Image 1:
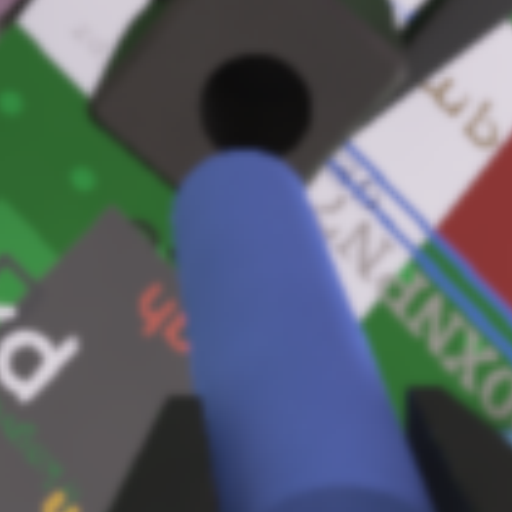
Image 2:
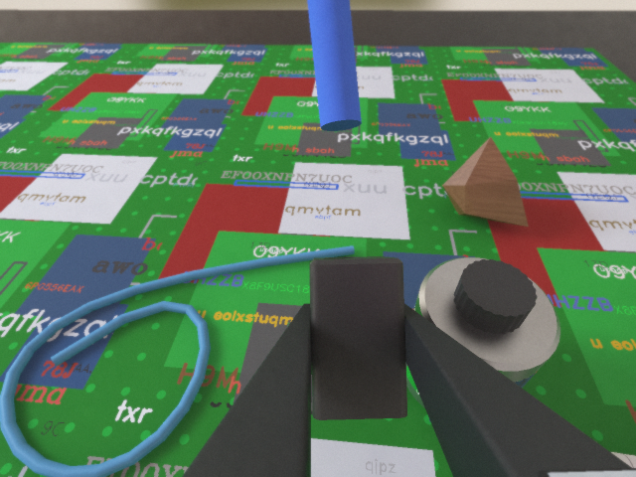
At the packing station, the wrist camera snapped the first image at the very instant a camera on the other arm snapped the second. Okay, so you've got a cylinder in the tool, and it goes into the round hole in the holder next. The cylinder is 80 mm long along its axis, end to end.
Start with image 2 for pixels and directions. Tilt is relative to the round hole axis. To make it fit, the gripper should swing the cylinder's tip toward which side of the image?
Left
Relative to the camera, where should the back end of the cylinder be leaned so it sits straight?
Away from the camera
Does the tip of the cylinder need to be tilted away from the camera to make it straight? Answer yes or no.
no
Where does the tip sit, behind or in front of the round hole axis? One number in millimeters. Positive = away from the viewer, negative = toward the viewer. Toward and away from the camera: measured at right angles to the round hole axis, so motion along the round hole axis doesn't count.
0.0
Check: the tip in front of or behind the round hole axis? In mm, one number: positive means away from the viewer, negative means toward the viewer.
0.0
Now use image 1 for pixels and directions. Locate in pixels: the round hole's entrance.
(255, 108)
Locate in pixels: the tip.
(241, 218)
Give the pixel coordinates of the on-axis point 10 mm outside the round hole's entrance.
(253, 127)
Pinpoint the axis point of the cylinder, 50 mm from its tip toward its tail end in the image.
(289, 403)
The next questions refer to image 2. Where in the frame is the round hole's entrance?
(344, 258)
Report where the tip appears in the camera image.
(341, 125)
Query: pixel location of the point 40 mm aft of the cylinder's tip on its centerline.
(329, 13)
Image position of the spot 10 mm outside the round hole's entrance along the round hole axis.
(343, 230)
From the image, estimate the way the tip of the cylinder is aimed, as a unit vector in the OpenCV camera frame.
[0.11, 0.99, 0.05]
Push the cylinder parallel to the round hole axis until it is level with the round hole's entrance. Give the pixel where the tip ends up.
(344, 258)
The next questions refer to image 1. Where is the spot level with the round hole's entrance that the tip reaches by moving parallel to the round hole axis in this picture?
(255, 109)
